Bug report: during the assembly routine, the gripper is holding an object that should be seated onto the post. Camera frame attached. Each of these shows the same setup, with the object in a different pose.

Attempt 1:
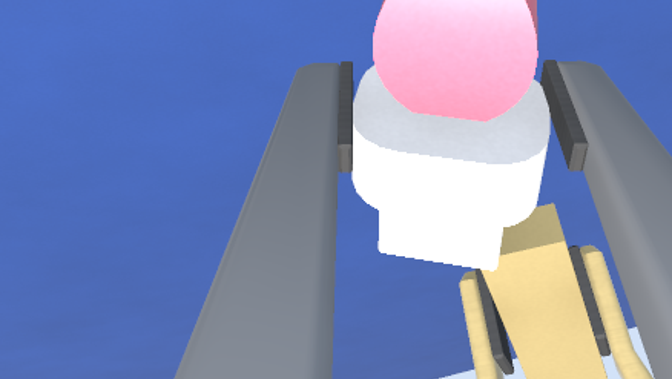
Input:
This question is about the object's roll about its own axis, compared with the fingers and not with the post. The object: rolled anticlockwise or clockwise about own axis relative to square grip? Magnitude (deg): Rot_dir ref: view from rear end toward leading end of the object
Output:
Clockwise, 11°
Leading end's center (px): x=440, y=232

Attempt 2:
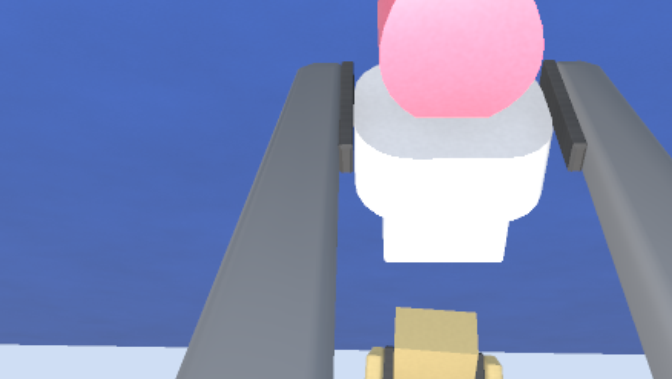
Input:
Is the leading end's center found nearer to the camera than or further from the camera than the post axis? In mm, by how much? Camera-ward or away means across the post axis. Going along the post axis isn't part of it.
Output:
Further, 5 mm
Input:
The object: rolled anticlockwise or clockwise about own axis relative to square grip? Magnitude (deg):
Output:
0°
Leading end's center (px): x=440, y=232

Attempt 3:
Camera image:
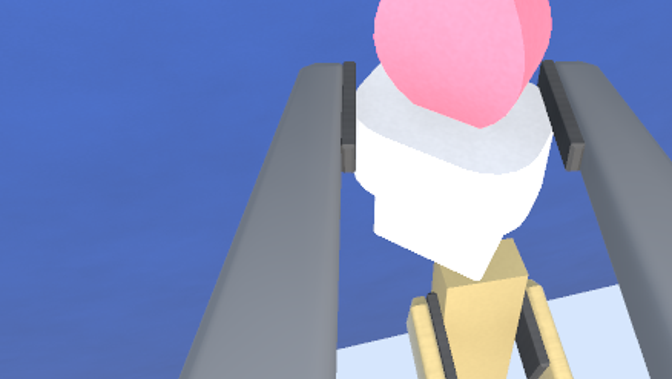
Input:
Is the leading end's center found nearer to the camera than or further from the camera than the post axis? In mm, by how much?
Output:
Nearer, 3 mm
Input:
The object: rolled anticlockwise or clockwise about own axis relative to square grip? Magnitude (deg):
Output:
Clockwise, 30°
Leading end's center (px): x=439, y=230

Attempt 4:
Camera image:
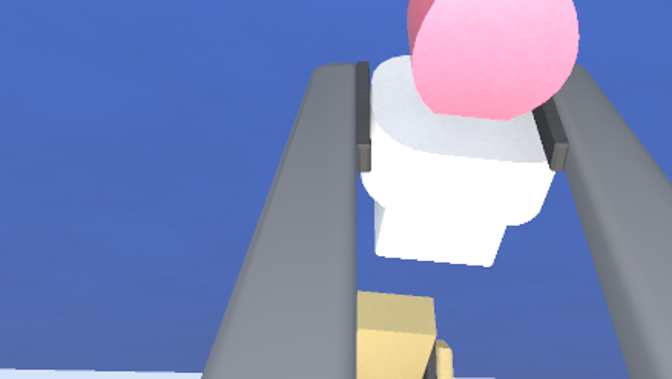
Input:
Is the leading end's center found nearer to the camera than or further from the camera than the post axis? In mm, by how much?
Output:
Nearer, 1 mm
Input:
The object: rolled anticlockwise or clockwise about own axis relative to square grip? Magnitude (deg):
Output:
0°
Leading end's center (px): x=431, y=231

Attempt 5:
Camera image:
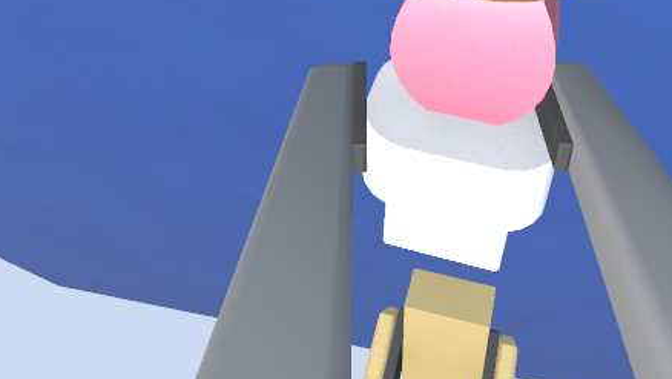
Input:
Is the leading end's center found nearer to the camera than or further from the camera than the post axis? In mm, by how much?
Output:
Further, 4 mm
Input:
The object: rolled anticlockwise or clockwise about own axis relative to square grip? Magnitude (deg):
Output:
Clockwise, 16°
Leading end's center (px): x=446, y=228

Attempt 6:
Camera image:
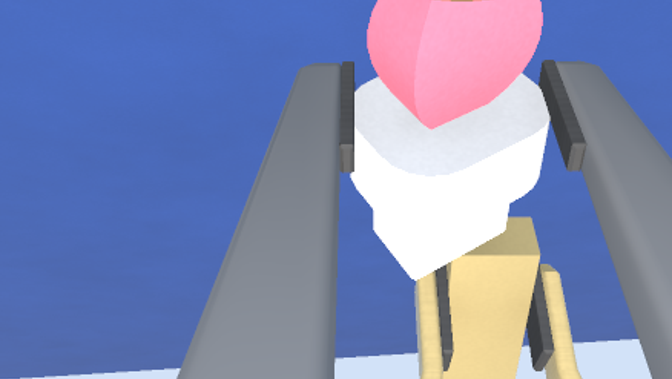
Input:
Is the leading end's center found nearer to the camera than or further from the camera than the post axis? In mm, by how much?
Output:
Nearer, 2 mm
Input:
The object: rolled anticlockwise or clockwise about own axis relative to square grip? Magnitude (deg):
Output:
Anticlockwise, 32°
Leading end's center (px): x=439, y=229

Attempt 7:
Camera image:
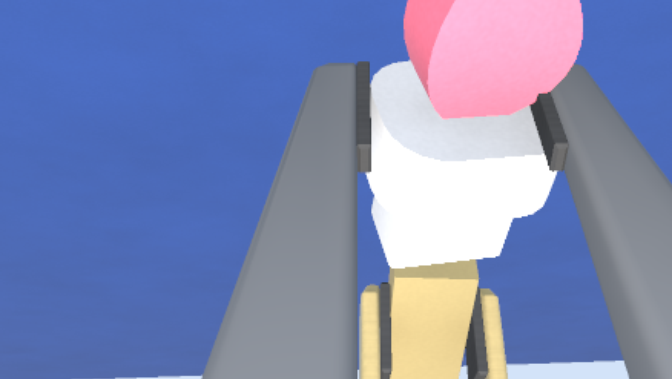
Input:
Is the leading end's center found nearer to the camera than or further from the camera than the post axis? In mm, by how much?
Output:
Nearer, 2 mm
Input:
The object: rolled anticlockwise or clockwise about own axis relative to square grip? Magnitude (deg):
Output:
Anticlockwise, 14°
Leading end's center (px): x=434, y=232

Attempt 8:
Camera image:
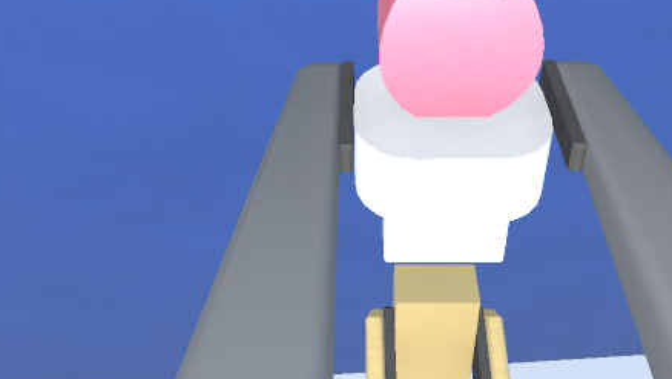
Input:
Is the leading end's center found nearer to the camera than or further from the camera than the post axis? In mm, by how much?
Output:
0 mm
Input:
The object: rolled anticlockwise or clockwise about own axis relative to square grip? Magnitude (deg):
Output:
0°
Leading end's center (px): x=440, y=232
